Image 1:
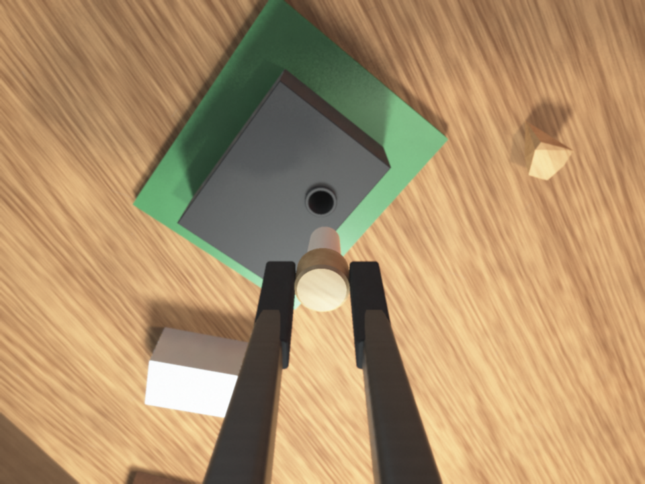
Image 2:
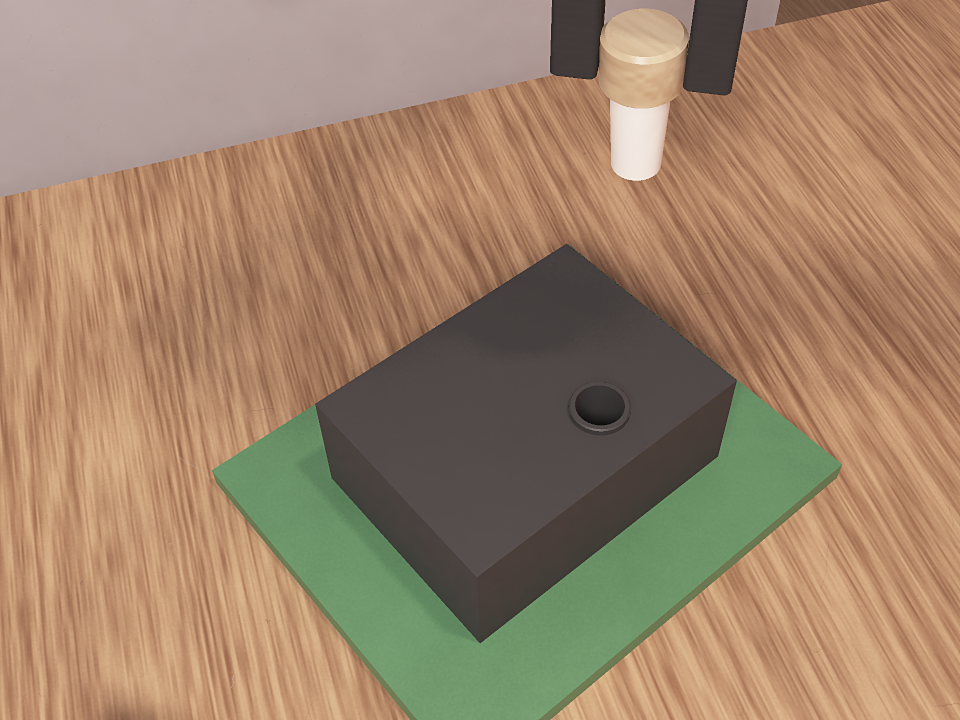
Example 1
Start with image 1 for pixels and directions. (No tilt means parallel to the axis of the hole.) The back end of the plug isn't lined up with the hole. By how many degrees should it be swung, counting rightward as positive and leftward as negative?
+2°

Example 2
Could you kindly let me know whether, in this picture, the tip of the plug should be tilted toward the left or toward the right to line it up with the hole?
The tip should be tilted toward the left.

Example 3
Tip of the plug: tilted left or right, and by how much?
Right by 2°

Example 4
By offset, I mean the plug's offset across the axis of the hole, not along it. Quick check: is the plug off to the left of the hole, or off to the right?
It's off to the right.

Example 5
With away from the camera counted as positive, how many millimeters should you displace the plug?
14.0 mm
